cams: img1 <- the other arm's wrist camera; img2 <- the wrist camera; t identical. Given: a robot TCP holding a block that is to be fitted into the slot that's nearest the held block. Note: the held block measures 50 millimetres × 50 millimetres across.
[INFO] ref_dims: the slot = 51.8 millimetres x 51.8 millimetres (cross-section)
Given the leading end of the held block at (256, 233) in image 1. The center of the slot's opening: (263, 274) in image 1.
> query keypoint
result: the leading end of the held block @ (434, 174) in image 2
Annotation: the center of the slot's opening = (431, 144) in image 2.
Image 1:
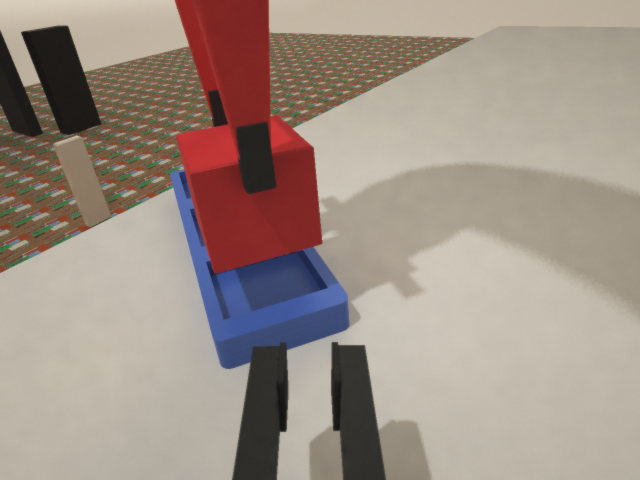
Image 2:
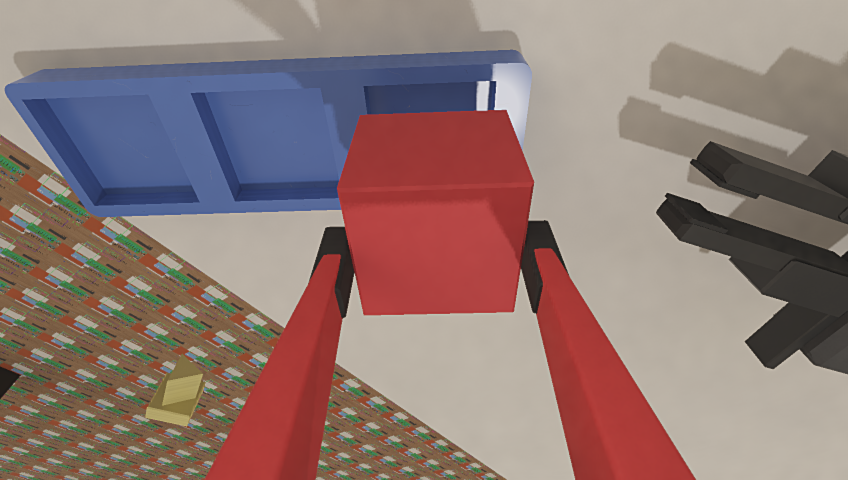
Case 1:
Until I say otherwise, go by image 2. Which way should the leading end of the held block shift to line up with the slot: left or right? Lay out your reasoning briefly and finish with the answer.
Leading end at (434, 174), slot at (431, 144)
Gap along the axis ≈ 25.1 mm
Pushed straight in, it lands at (433, 144)
Its miss has a component of 2.0 px right
Scale that way ≈ 2.33 px/mm
Offset = 2.0 / 2.33 = 0.9 mm
=> left
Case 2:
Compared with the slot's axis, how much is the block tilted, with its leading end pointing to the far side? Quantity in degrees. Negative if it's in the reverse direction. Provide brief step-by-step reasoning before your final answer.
Leading end at (434, 174)
30 mm back along its center line: (435, 222)
If it were straight, that would be at (436, 222)
The difference has a component of 0.0 px to the near side
At about 2.45 px/mm, that's 0.0 / 2.45 = 0.0 mm
Its back end leans asin(0.0 / 30) = 0° that way
=> 0
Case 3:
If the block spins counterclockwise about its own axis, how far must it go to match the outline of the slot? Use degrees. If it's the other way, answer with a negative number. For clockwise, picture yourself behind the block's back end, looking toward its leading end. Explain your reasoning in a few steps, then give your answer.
Across its leading end, its midline runs from (371, 176) to (498, 172)
Matched to the slot, that would run from (371, 176) to (498, 172)
So it's rolled about 0°
=> 0
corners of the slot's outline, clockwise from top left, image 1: (205, 261), (295, 238), (328, 287), (223, 319)
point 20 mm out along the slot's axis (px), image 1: (257, 241)
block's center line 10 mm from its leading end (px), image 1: (253, 215)
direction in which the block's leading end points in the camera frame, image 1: [0.08, 0.84, 0.53]
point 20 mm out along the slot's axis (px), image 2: (432, 168)
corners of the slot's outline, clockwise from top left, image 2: (363, 86), (496, 80), (488, 193), (378, 196)
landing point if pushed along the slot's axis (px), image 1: (264, 275)
